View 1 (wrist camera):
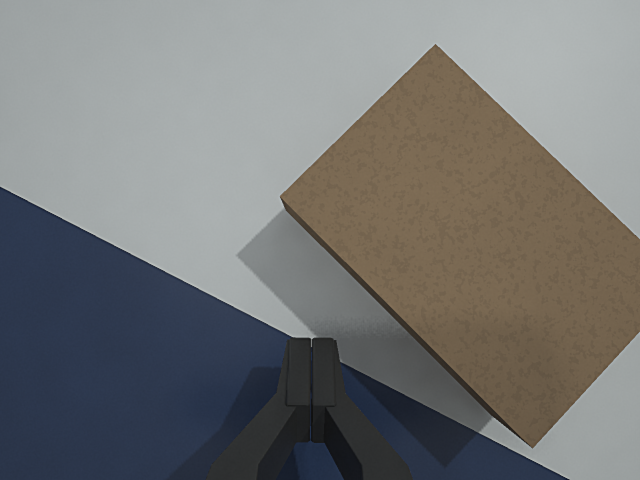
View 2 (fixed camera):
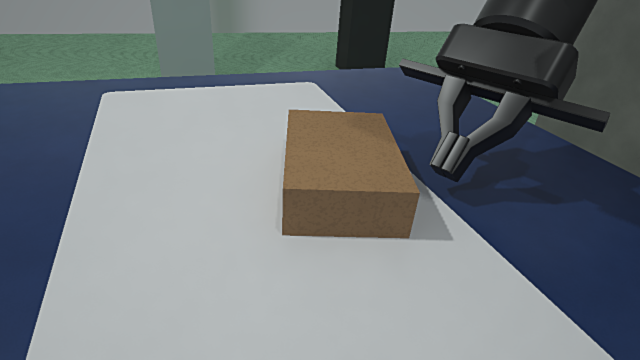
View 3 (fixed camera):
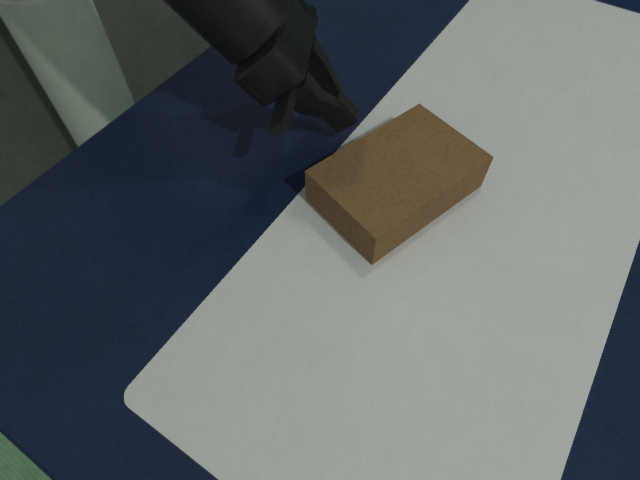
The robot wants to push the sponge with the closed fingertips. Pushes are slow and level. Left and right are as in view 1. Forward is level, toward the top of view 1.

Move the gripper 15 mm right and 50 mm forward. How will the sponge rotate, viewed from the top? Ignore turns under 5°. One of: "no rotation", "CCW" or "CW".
CW

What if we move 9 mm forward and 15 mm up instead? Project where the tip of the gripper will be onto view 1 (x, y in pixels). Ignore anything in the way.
[311, 337]

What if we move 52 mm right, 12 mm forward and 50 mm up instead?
[551, 346]
